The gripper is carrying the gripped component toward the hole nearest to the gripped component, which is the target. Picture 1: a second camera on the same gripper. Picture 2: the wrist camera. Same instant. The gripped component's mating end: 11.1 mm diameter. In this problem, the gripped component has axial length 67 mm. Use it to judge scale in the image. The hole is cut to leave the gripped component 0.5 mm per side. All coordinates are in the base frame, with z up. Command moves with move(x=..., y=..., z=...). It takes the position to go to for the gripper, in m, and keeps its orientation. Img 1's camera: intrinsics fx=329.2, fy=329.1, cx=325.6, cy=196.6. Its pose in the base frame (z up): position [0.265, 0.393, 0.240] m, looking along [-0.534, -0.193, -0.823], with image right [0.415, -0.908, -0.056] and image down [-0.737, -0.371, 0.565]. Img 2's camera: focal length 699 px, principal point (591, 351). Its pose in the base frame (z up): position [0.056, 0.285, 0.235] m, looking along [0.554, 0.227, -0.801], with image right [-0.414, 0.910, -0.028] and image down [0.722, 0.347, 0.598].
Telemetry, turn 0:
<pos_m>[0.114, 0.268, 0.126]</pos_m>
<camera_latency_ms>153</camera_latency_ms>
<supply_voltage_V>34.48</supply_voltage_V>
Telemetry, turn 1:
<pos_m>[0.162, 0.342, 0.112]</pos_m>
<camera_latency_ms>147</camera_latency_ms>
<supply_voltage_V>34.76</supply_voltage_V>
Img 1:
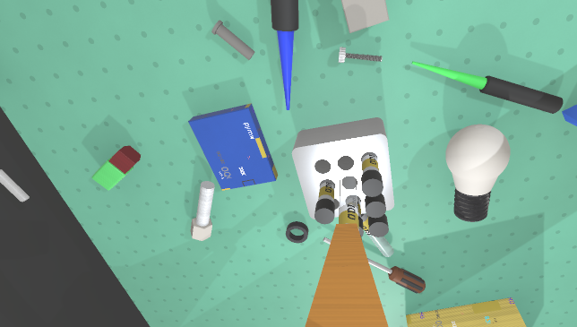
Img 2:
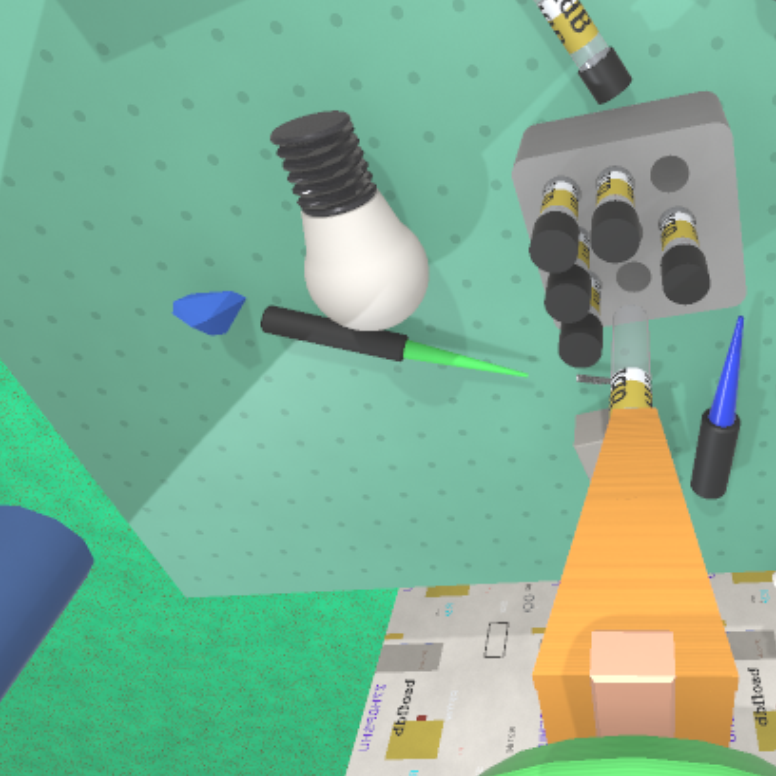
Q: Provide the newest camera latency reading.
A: 147 ms

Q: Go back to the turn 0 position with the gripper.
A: move(x=0.114, y=0.268, z=0.126)
